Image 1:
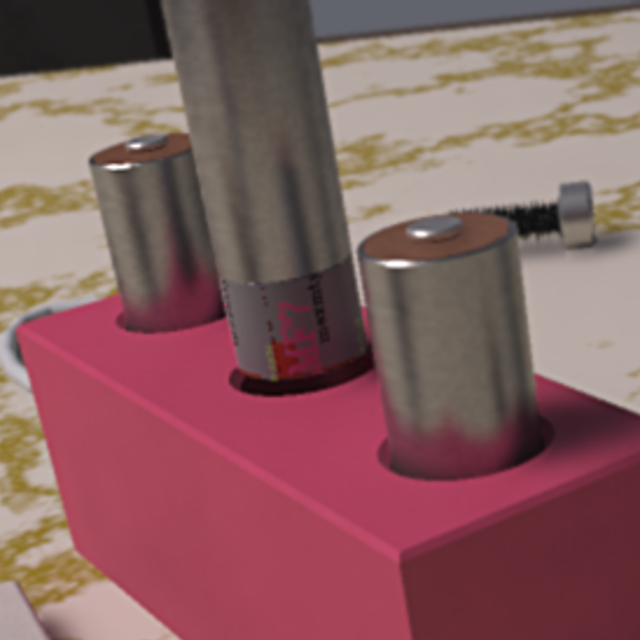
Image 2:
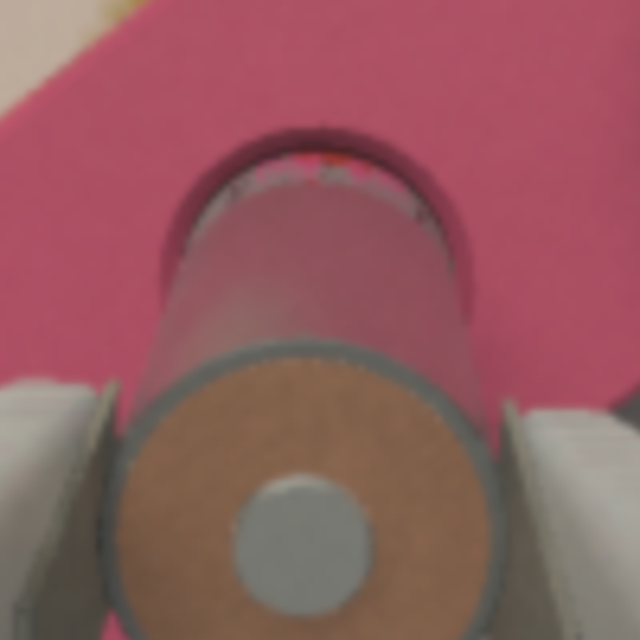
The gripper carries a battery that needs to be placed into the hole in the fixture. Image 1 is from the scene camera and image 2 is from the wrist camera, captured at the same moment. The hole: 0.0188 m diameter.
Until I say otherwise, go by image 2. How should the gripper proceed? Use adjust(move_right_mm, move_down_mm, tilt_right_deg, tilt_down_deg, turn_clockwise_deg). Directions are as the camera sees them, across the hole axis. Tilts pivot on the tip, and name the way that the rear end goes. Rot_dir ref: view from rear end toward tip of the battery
adjust(0.0, 0.0, 0, 0, 0)
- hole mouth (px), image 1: (304,366)
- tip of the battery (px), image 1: (302,356)
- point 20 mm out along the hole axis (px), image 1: (278,226)
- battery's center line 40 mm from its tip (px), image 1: (247,62)
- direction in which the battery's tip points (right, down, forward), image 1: [0.14, 0.88, 0.45]
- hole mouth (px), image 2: (316,285)
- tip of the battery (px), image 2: (316,288)
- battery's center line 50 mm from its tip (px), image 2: (307,463)
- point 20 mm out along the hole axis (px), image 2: (313,341)
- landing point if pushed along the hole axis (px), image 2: (316,285)
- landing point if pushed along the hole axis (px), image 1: (304,366)
